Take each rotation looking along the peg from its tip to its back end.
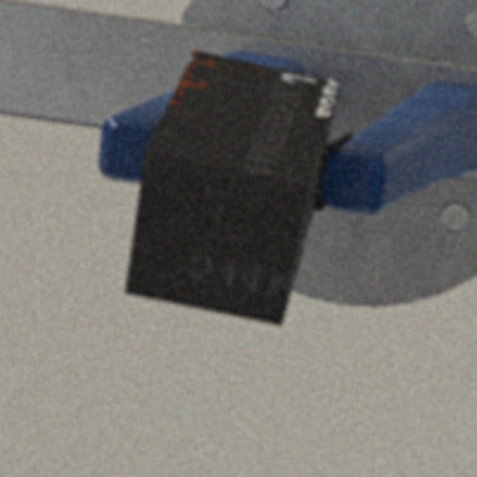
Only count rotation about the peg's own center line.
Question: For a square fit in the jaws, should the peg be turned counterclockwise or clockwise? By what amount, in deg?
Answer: Counterclockwise, 6°
